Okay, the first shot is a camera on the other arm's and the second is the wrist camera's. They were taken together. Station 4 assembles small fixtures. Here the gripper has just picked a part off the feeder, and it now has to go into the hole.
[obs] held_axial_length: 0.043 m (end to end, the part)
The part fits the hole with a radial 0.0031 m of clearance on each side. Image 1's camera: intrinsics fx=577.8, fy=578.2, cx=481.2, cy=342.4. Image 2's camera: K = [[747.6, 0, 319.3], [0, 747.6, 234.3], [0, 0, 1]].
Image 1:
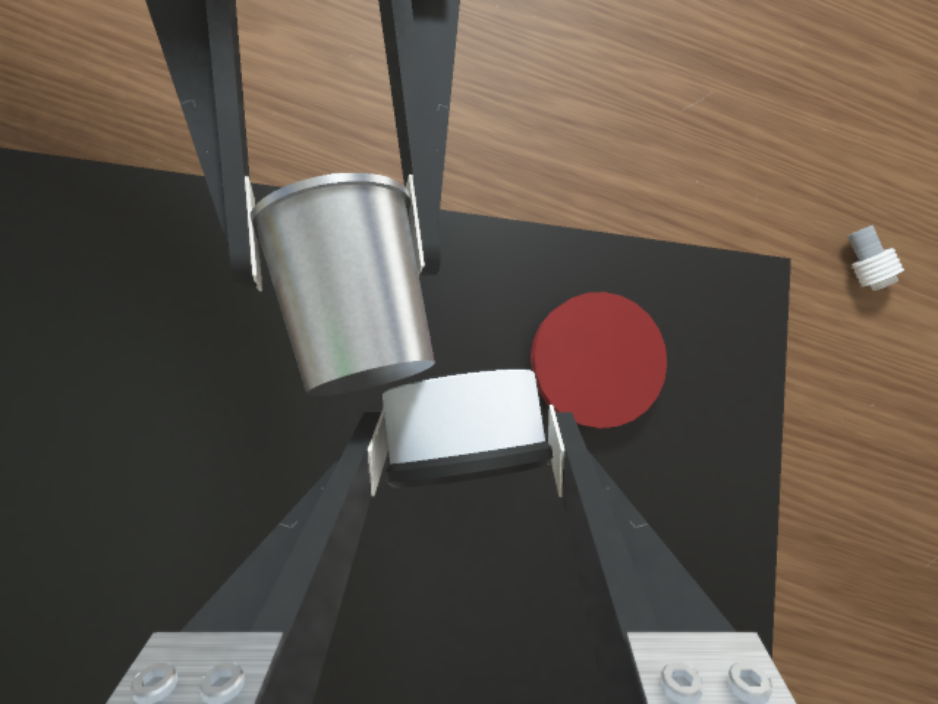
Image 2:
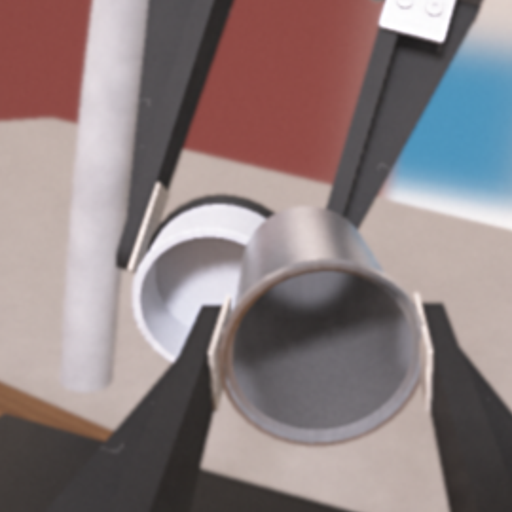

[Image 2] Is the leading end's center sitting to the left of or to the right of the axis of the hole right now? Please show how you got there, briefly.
Leading end at (305, 266), hole at (213, 305)
Gap along the axis ≈ 2.3 mm
Pushed straight in, it lands at (305, 262)
Its miss has a component of 80.6 px to the right
Scale that way ≈ 4.08 px/mm
Offset = 80.6 / 4.08 = 19.8 mm
So: Right
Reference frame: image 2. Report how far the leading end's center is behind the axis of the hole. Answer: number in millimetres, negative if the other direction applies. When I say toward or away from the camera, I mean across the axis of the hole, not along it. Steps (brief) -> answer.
Image 2: leading end at (305, 266), hole at (213, 305)
Image 1: leading end at (372, 378), hole at (458, 383)
Let g be the gap along the axis, d the offset away from image 2's camera, and s the offset to the right in image 2
s ≈ 19.8 mm
In image 2 it looks -15.6 mm out along the axis: 0.46 g + 0.88 d - 0.1 s = -15.6
In image 1 it looks 4.0 mm out along the axis: 0.99 g - 0.1 d = 4.0
Solving: g = 2.4 mm, d = -16.7 mm
So: -16.7
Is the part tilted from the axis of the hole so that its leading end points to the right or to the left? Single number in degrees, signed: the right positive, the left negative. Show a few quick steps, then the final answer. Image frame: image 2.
Leading end at (305, 266)
30 mm back along its center line: (317, 326)
If it were straight, that would be at (299, 324)
The difference has a component of 17.9 px to the right
At about 4.92 px/mm, that's 17.9 / 4.92 = 3.6 mm
Its back end leans asin(3.6 / 30) = 7° that way, so its leading end points to the left
So: -7
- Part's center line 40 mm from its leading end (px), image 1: (334, 223)
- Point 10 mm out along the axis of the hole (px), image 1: (453, 346)
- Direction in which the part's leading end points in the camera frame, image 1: [0.26, 0.95, -0.15]
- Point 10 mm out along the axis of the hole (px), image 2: (206, 323)
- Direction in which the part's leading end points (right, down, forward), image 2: [-0.10, -0.37, 0.92]
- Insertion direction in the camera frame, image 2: [0.02, -0.35, 0.94]
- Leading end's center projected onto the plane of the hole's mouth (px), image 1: (373, 388)
